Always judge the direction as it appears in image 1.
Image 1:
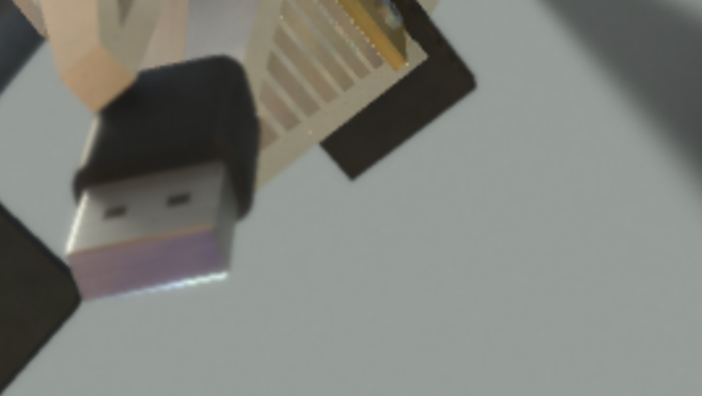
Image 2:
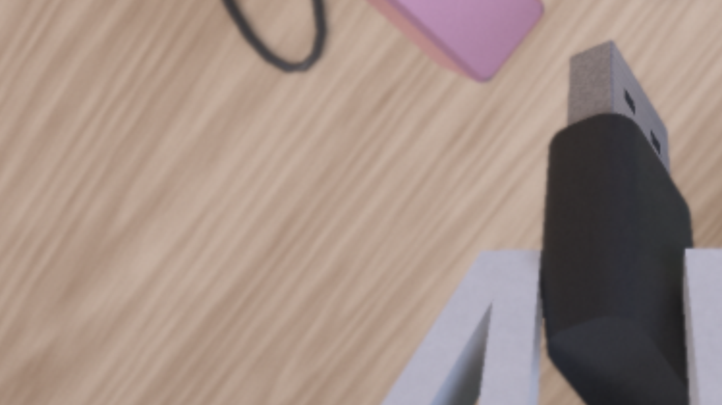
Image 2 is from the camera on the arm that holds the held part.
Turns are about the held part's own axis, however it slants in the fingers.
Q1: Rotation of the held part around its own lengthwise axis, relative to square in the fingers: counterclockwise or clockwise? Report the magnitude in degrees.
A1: Clockwise, 27 degrees
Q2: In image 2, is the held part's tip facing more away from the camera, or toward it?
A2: Away
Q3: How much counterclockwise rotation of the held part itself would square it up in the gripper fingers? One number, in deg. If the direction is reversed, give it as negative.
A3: 27
